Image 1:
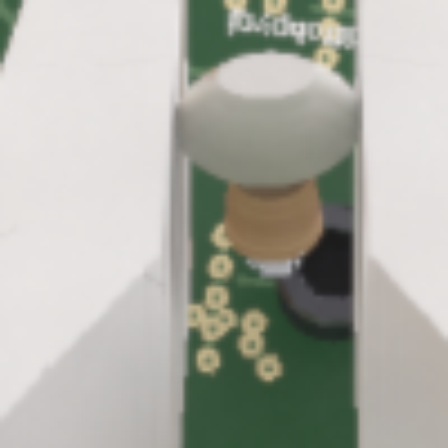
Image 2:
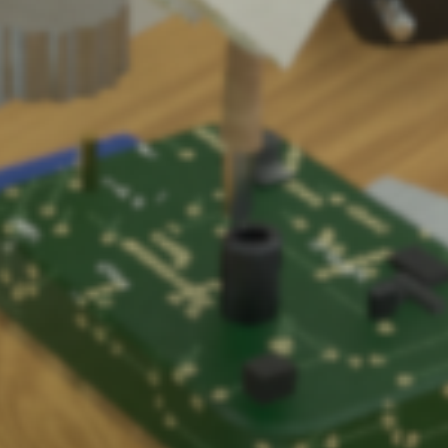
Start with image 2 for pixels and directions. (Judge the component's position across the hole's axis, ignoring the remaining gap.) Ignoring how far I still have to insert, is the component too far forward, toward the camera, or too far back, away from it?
It's too far back.
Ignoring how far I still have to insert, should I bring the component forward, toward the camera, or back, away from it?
I should bring it forward.
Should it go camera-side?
Yes.
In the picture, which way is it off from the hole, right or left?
left
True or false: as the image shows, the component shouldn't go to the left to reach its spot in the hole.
True
